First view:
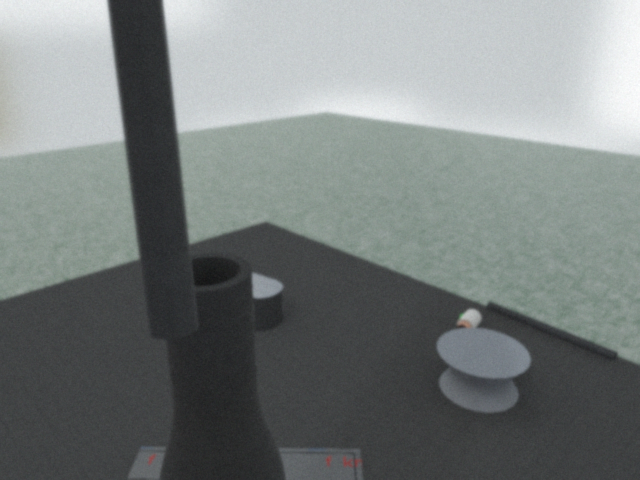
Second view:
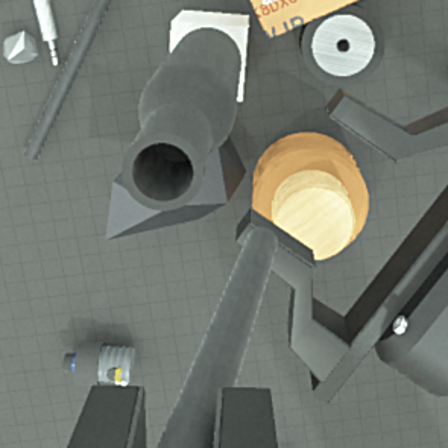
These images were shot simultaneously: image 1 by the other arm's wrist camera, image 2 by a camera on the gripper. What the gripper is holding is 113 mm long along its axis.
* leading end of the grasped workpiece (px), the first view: [173, 329]
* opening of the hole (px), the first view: [205, 270]
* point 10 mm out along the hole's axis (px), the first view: [202, 227]
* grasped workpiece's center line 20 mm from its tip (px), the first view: [159, 208]
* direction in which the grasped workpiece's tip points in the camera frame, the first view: [0.06, 0.98, 0.20]
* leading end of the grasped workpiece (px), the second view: [262, 242]
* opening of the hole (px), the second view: [162, 172]
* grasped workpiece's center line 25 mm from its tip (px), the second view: [244, 289]
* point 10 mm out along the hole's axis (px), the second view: [156, 187]
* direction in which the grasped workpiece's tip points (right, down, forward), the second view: [0.15, -0.14, 0.98]
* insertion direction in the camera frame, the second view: [-0.01, -0.18, 0.98]
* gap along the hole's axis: 3 mm
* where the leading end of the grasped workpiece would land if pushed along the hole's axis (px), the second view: [262, 236]
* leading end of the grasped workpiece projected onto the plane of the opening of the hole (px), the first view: [175, 346]
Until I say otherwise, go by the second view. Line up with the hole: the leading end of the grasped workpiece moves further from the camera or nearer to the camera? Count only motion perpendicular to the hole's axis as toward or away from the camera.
nearer
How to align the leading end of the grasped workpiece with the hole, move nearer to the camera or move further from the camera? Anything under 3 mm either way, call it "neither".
nearer
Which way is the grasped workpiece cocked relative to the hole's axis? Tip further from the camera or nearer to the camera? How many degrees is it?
1 degree further
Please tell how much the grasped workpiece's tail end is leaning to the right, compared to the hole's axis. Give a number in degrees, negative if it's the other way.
-9
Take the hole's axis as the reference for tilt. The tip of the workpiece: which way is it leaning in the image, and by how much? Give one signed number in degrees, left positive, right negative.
-9°
